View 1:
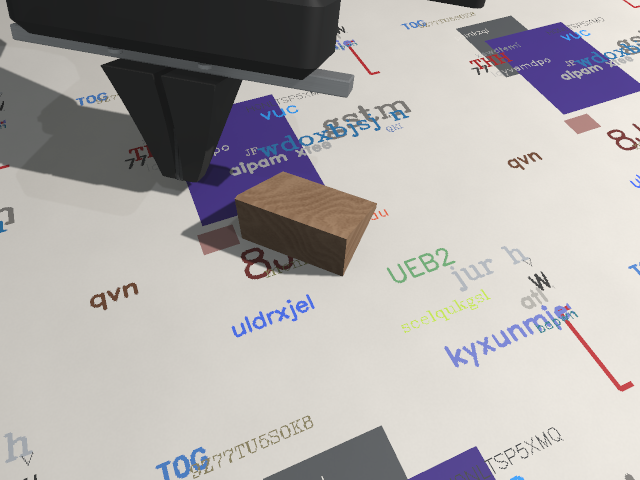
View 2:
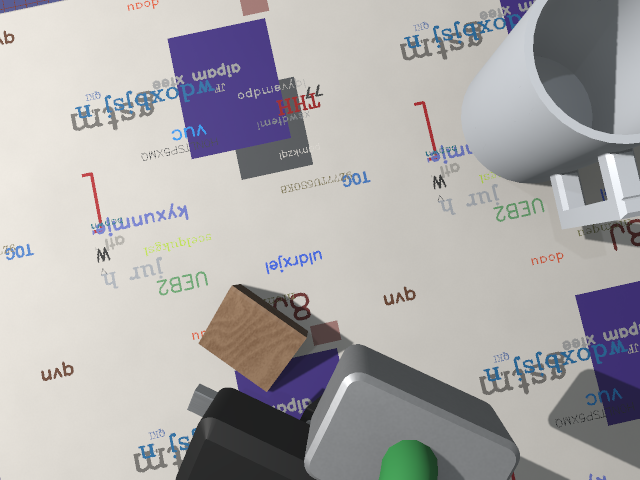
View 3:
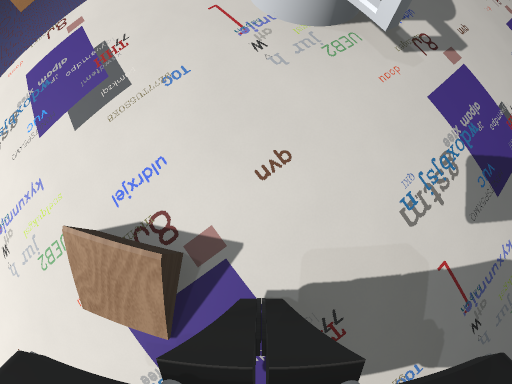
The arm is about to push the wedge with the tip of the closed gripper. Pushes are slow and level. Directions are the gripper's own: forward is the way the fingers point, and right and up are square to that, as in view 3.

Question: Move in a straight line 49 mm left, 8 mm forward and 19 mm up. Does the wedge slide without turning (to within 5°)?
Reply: No.

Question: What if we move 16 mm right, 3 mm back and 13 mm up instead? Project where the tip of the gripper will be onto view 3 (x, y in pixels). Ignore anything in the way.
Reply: [306, 279]
